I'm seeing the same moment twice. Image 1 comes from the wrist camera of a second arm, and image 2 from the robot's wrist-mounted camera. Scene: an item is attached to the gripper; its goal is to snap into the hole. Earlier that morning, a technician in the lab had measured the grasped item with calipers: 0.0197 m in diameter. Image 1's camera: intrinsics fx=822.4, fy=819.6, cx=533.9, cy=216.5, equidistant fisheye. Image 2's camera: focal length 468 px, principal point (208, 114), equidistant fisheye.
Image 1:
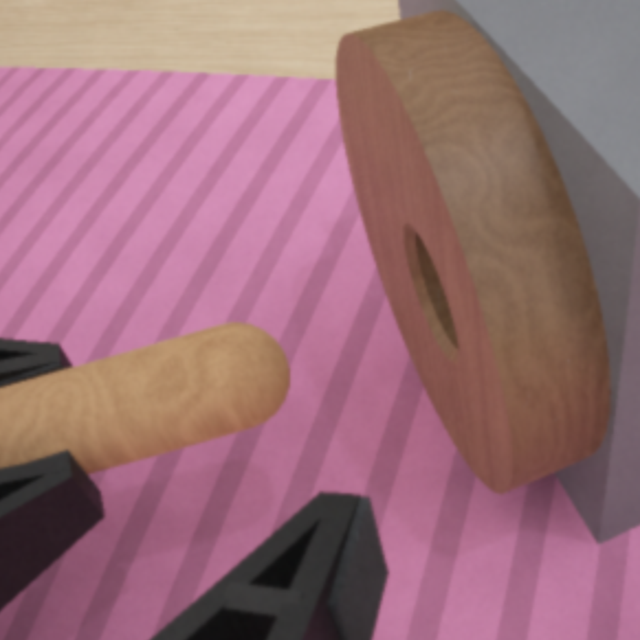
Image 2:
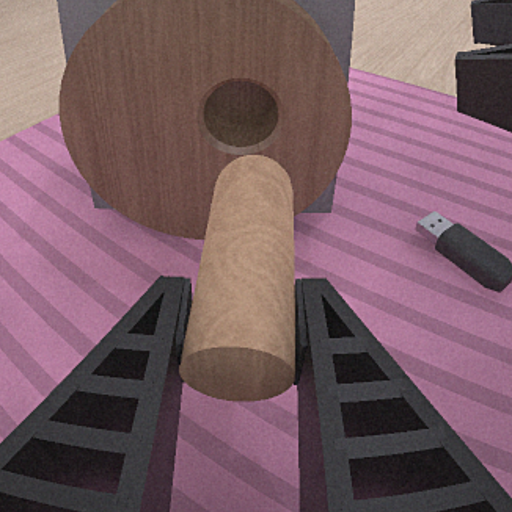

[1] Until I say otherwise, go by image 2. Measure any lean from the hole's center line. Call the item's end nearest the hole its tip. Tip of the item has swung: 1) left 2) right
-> 2
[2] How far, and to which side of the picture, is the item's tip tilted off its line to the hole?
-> 3° to the right
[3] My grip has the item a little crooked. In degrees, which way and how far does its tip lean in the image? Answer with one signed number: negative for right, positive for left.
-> -3°
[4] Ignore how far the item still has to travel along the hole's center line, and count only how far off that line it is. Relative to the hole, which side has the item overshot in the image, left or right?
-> Right
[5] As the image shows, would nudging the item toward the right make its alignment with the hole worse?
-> Yes
